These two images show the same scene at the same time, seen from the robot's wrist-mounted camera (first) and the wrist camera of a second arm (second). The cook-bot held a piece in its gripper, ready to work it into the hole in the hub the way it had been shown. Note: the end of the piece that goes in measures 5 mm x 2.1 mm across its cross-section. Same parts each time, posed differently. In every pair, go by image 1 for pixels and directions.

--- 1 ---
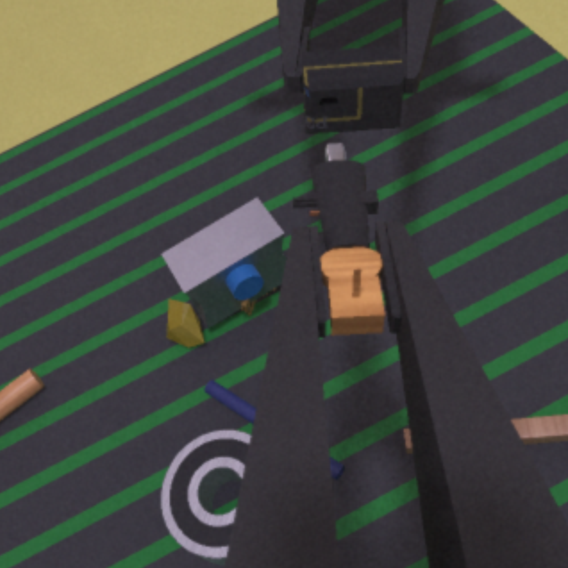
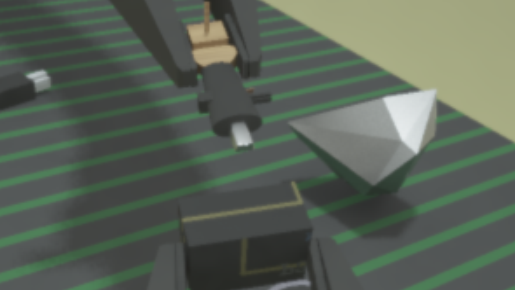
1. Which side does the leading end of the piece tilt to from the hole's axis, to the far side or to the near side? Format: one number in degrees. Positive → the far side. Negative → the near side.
0
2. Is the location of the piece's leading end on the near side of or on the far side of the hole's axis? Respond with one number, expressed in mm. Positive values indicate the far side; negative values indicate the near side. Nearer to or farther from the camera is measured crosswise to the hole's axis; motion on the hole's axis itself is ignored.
0.0
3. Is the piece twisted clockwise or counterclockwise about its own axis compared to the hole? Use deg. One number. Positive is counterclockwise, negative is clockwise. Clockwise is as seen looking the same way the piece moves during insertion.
0
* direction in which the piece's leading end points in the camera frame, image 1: [-0.02, -0.79, 0.62]
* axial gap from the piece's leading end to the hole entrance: 18.6 mm

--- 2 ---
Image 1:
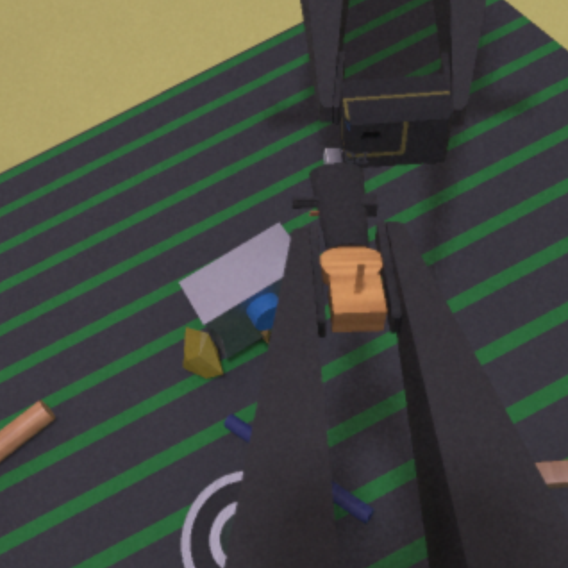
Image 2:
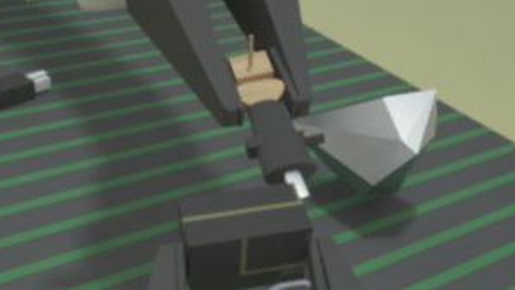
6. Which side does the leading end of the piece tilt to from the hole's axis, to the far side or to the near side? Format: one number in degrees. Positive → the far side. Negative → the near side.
2
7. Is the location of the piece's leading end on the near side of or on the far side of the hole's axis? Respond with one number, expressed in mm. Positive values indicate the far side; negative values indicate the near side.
1.7
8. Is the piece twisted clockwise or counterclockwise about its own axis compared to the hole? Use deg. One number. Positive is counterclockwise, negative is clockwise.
-3
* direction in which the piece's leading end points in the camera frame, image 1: [-0.03, -0.76, 0.65]
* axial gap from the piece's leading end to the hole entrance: 1.1 mm

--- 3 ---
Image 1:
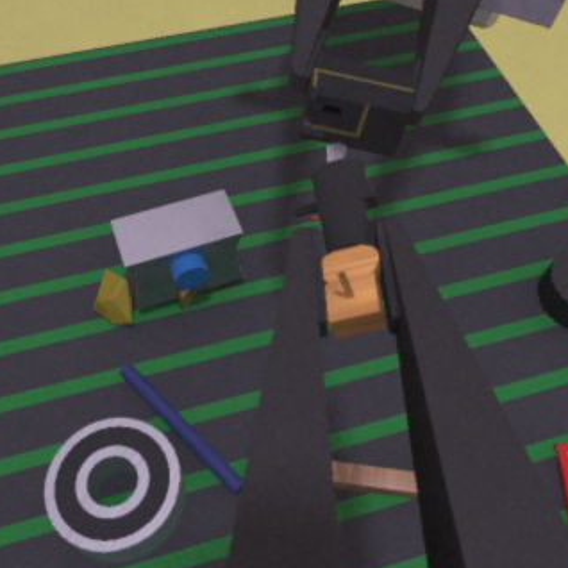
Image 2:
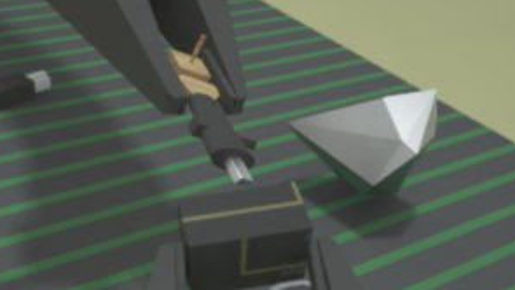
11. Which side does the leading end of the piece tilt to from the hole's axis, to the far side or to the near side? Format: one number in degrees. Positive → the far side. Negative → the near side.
-1
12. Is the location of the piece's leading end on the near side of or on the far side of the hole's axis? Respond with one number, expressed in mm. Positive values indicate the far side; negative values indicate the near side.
3.6
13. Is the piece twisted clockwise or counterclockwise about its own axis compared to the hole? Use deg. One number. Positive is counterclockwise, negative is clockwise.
30
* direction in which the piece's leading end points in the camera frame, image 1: [-0.02, -0.79, 0.62]
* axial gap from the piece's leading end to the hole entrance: 9.9 mm

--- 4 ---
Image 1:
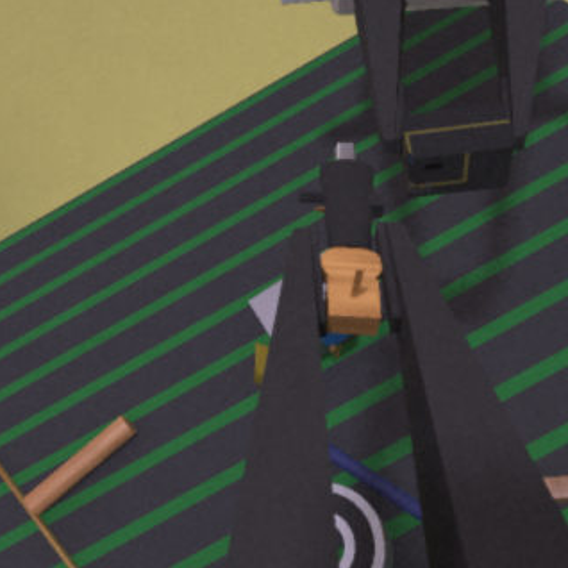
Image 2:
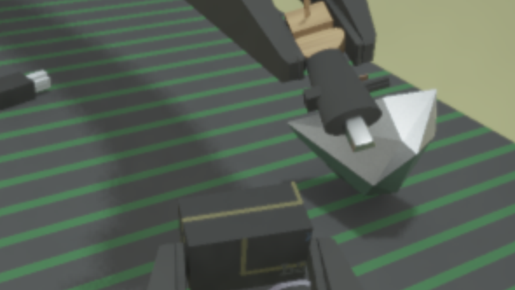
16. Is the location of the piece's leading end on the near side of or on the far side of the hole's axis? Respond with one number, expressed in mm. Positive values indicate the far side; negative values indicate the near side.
-12.6
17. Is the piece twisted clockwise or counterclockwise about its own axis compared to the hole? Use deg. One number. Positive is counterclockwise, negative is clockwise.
-11
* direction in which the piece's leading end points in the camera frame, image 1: [0.05, -0.79, 0.61]
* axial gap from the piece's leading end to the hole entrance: 0.2 mm

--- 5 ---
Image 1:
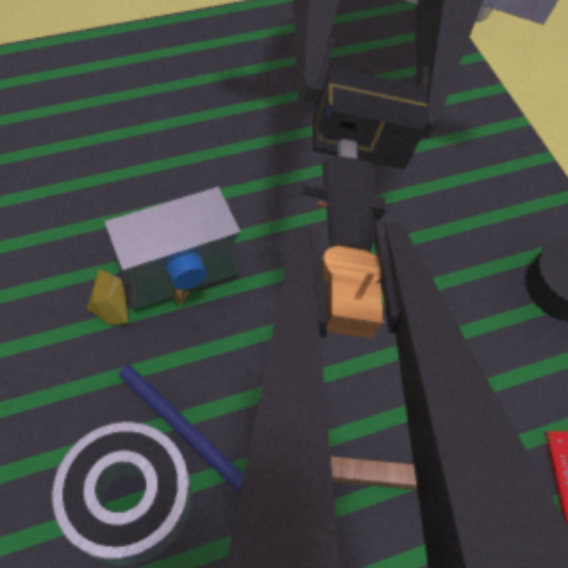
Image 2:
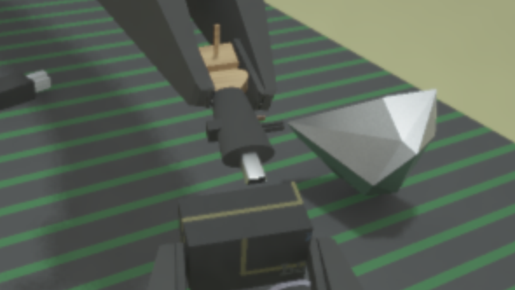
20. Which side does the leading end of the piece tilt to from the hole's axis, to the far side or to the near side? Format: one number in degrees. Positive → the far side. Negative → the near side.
0
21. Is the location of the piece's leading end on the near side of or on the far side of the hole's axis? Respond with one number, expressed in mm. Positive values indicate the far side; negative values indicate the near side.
0.1
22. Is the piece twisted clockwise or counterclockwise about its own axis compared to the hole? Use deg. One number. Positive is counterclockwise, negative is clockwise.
0
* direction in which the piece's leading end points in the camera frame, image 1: [0.05, -0.80, 0.59]
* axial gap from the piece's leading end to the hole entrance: 6.4 mm
